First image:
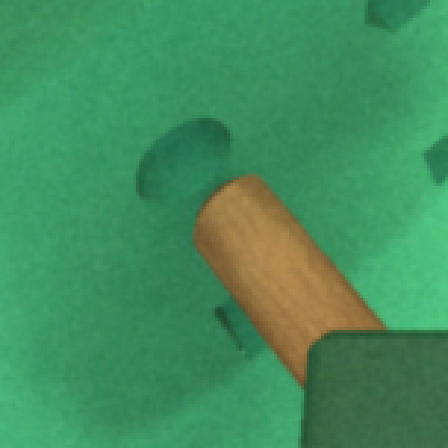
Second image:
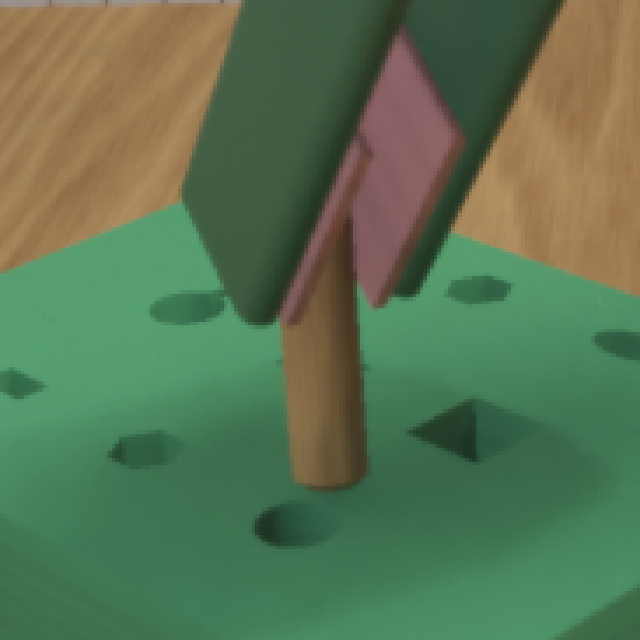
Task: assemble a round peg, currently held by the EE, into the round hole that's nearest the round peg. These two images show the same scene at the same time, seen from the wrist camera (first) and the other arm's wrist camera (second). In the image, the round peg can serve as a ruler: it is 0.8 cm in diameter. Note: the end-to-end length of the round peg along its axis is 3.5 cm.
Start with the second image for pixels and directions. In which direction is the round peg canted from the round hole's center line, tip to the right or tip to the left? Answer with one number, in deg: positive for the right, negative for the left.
-0.6
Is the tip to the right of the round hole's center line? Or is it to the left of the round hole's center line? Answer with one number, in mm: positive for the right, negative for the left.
4
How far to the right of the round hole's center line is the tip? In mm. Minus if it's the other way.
4
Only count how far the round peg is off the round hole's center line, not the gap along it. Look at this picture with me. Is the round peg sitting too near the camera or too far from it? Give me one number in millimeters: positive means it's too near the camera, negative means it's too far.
-4 mm
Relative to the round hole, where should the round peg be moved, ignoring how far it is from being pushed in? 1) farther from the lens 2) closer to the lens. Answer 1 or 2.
2
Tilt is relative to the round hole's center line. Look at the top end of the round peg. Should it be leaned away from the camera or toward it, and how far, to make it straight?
Toward the camera, 10.9 degrees
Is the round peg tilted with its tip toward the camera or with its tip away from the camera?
It's tilted 10.9° with its tip toward the camera.
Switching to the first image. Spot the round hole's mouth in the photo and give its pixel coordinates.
[183, 161]
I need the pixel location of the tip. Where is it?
[222, 204]
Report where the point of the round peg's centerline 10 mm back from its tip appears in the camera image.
[287, 286]
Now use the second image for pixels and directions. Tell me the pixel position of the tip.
[331, 482]
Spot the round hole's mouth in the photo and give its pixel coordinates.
[298, 524]
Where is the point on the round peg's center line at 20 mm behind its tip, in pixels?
[317, 294]
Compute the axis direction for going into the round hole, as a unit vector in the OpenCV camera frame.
[0.06, 0.85, 0.53]
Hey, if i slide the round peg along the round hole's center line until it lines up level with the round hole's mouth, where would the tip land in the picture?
[333, 499]
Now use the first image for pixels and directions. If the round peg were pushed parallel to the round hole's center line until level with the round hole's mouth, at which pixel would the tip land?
[213, 187]
